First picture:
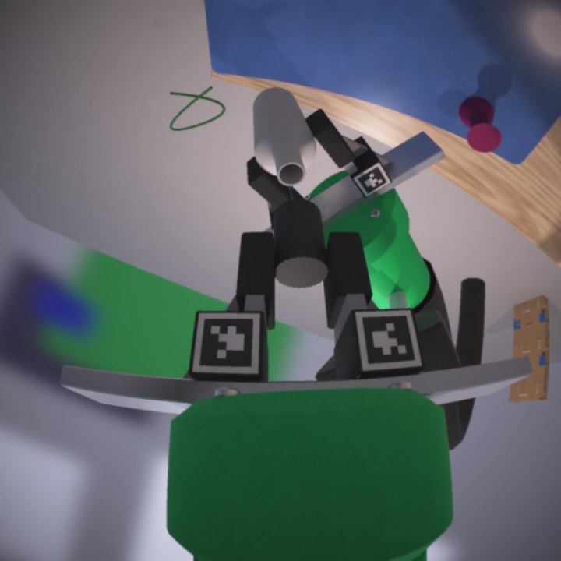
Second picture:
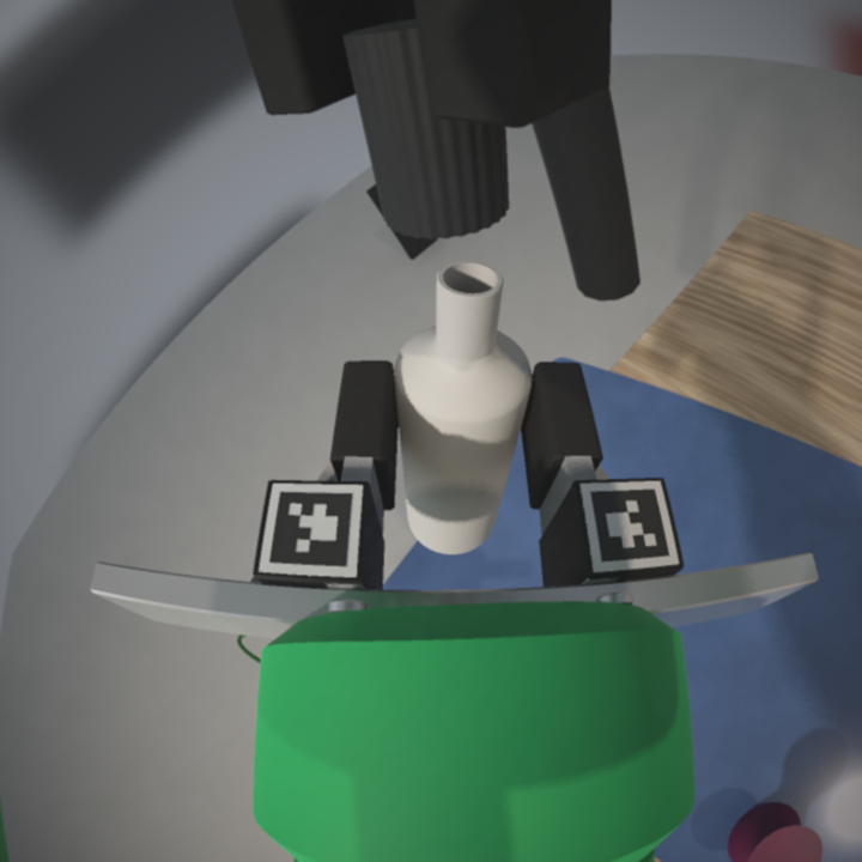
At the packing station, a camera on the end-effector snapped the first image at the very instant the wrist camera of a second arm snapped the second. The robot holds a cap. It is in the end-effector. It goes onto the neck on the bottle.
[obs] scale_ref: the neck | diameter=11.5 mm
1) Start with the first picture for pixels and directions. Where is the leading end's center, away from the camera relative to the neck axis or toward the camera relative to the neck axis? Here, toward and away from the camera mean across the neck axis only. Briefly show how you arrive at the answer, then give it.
The first picture: leading end at (297, 216), neck at (291, 174)
The second picture: leading end at (445, 206), neck at (470, 277)
Let g be the gap along the axis, d the offset away from the first picture's camera, and s the offset to the right in the first picture
s ≈ -1.1 mm
In the first picture it looks 15.8 mm out along the axis: 0.51 g + 0.86 d + 0.01 s = 15.8
In the second picture it looks 9.8 mm out along the axis: 0.83 g - 0.52 d - 0.2 s = 9.8
Solving: g = 16.8 mm, d = 8.4 mm
Final answer: Away

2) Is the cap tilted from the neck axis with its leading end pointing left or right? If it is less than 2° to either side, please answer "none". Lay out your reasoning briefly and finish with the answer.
Leading end at (297, 216)
20 mm back along its center line: (300, 258)
If it were straight, that would be at (305, 254)
The difference has a component of 6.0 px left
At about 3.06 px/mm, that's 6.0 / 3.06 = 2.0 mm
Its rear end leans asin(2.0 / 20) = 6° that way, so its leading end points right
Final answer: Right

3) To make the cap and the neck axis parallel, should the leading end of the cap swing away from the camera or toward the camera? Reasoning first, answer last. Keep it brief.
Leading end at (297, 216)
20 mm back along its center line: (300, 258)
If it were straight, that would be at (305, 254)
The difference has a component of 3.6 px away from the camera
At about 2.09 px/mm, that's 3.6 / 2.09 = 1.7 mm
Its rear end leans asin(1.7 / 20) = 5° that way, so its leading end points toward the camera
Final answer: Away
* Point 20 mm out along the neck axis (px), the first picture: (298, 203)
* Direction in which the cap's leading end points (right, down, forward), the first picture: [-0.01, -0.84, 0.55]
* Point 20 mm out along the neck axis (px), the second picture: (477, 169)
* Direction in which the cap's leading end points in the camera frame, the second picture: [0.13, 0.56, 0.82]
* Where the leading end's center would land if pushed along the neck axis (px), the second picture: (443, 301)
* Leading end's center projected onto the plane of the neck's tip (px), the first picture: (292, 191)
